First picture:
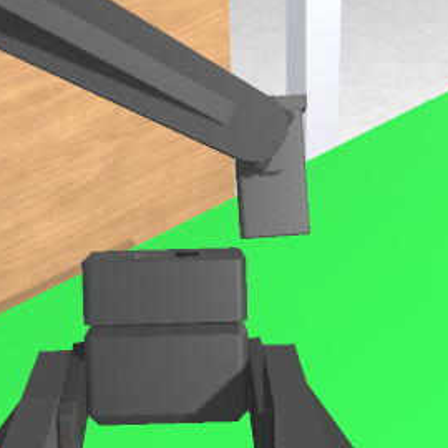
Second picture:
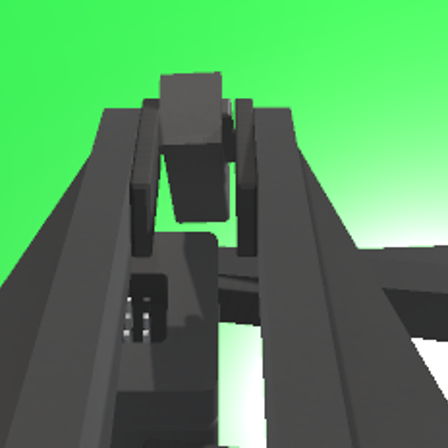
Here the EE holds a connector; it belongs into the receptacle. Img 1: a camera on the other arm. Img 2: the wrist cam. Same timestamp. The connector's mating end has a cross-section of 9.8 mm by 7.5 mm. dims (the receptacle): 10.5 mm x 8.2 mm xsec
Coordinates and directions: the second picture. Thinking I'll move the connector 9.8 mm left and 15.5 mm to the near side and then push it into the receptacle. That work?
Not yet. Tilt the connector's tail end 4° right and 2° to the far side, pivoting on its tip. Then make that move, and slide it straight in.
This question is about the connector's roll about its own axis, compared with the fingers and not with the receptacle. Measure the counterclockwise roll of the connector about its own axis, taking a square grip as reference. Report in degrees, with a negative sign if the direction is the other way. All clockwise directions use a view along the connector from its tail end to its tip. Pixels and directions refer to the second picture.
0
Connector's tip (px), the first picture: (274, 236)
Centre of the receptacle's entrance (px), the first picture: (165, 255)
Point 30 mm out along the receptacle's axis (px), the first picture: (159, 55)
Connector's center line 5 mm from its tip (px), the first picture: (272, 202)
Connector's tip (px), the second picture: (202, 193)
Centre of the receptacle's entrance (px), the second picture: (136, 307)
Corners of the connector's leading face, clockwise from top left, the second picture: (176, 165), (229, 163), (230, 222), (175, 225)
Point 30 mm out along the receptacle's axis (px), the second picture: (123, 170)
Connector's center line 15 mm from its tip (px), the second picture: (193, 130)
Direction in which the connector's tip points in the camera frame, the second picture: [0.08, 0.66, 0.74]
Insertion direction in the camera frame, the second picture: [0.01, 0.70, 0.71]
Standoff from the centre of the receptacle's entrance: 2.9 mm
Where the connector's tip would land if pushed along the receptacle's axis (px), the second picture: (203, 205)
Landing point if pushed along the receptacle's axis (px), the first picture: (275, 257)
